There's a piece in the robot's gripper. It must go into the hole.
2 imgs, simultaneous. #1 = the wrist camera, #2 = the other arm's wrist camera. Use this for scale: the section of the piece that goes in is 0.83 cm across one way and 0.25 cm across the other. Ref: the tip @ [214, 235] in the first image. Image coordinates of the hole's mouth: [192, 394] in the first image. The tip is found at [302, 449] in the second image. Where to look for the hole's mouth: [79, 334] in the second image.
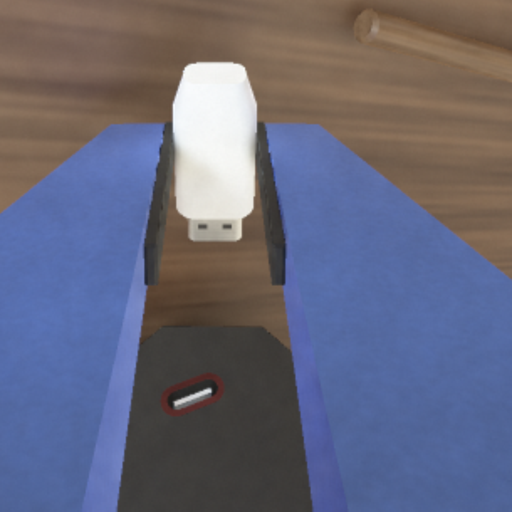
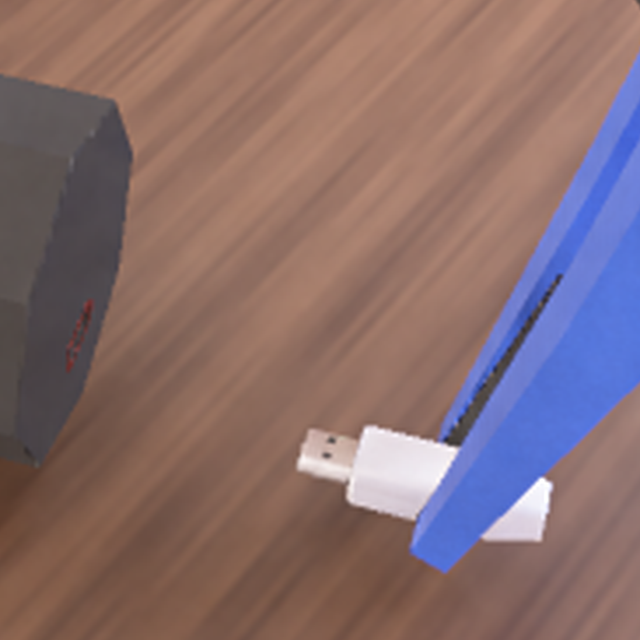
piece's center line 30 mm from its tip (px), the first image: [214, 79]
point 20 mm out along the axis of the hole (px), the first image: [190, 319]
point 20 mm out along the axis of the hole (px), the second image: [224, 371]
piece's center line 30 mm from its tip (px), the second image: [536, 509]
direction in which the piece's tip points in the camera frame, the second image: [-0.95, -0.21, 0.23]
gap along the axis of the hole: 32.1 mm
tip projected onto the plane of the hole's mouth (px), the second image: [66, 388]
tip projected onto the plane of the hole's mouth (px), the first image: [215, 360]
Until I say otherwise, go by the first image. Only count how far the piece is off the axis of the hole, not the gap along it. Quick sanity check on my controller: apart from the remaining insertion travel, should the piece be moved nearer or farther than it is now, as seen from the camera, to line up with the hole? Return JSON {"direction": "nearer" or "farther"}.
{"direction": "nearer"}
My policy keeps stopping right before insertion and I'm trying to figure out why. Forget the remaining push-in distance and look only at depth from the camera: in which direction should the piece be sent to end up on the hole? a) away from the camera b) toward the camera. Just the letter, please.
b
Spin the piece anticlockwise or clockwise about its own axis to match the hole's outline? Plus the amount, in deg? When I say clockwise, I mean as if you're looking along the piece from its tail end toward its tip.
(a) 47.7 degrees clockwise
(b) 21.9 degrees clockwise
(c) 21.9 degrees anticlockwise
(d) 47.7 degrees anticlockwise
c
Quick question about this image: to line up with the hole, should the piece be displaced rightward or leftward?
It should be displaced leftward.
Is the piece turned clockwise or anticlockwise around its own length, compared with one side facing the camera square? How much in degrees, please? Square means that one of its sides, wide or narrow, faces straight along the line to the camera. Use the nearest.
0.0 degrees
